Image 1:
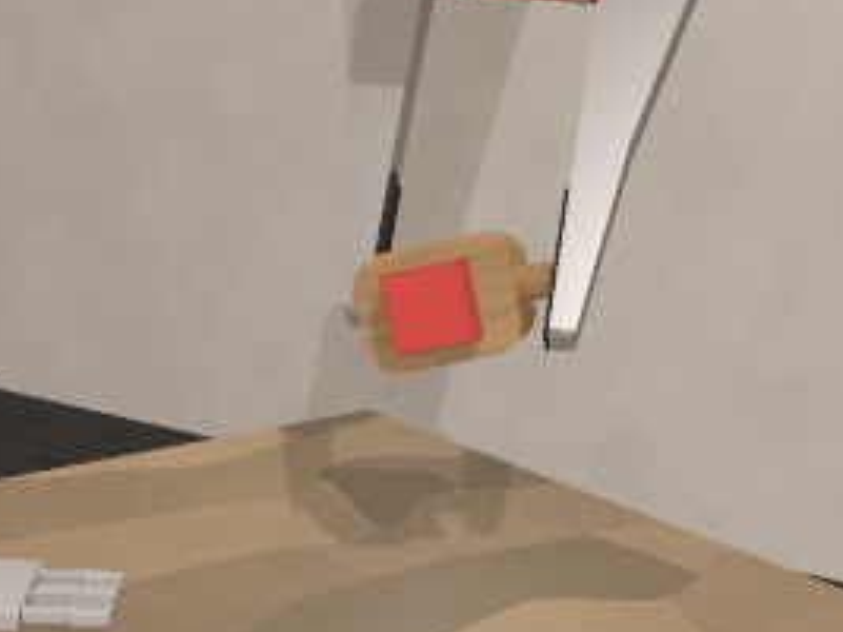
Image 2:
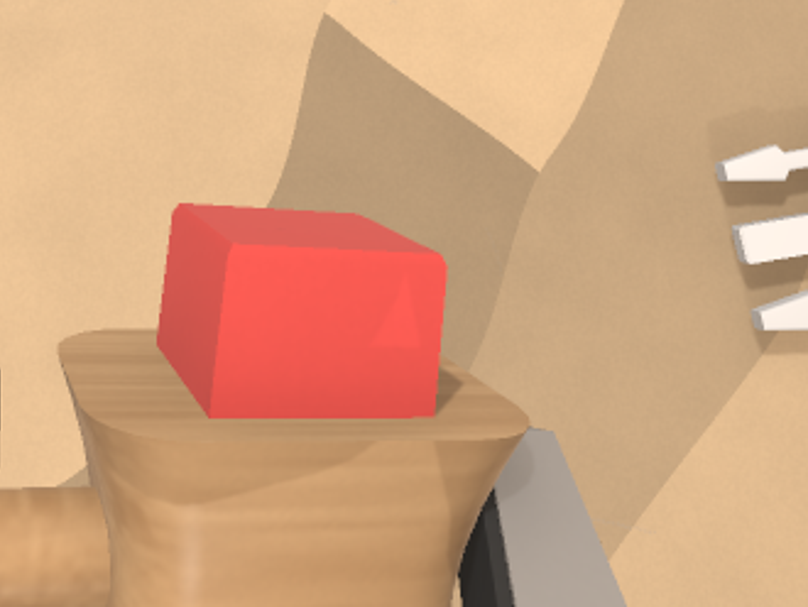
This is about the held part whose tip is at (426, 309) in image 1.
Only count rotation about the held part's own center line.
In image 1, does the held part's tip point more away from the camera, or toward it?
Toward
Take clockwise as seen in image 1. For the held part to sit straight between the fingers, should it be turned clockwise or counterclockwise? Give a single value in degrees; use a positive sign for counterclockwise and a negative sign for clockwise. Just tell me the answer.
-18
